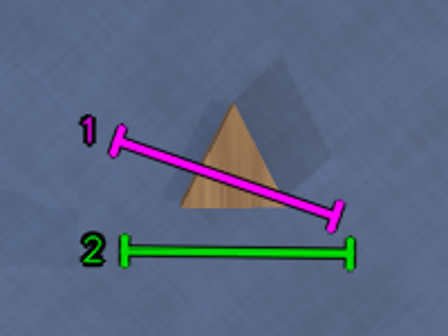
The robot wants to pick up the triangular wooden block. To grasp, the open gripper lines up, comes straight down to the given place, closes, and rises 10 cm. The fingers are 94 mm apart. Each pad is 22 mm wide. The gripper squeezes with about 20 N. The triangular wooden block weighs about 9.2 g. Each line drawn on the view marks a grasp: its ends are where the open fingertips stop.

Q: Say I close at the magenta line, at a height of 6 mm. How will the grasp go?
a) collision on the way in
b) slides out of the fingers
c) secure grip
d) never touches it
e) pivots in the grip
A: c
